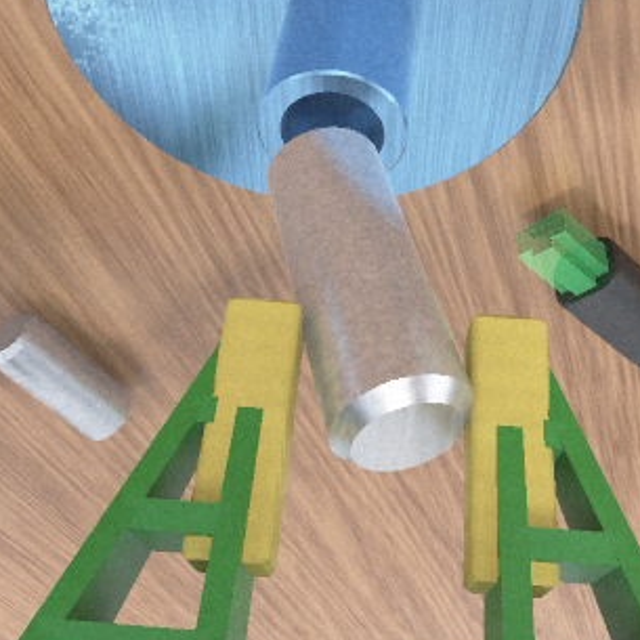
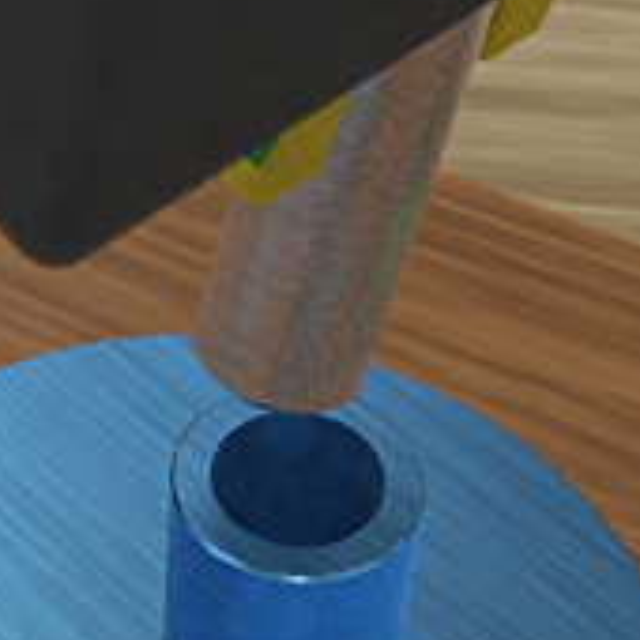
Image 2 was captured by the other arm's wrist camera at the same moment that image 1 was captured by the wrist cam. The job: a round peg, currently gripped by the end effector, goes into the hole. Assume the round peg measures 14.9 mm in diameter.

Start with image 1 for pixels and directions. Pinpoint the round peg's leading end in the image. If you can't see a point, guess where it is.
[321, 163]
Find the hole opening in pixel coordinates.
[332, 133]
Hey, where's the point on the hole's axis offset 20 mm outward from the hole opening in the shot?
[315, 237]
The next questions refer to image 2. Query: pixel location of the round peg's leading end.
[272, 374]
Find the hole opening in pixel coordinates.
[297, 477]
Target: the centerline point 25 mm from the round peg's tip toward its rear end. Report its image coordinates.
[354, 116]
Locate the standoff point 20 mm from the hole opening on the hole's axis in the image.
[314, 317]
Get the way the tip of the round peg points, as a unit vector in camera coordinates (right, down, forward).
[-0.21, 0.83, 0.51]
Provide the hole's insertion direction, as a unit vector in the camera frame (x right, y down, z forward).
[0.01, 0.71, 0.71]
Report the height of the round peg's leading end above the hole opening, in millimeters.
10.4 mm
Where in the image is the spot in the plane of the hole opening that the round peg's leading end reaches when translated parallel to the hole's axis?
[265, 455]
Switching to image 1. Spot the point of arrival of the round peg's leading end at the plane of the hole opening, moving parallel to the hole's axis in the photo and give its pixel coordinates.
[329, 113]
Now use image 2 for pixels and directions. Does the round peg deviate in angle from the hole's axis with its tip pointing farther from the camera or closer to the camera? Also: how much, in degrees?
Closer, 15°
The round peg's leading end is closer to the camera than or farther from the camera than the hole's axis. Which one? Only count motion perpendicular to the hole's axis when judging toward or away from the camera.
Farther
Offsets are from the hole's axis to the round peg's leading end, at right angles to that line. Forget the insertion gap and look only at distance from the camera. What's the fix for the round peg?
Move it toward the camera.
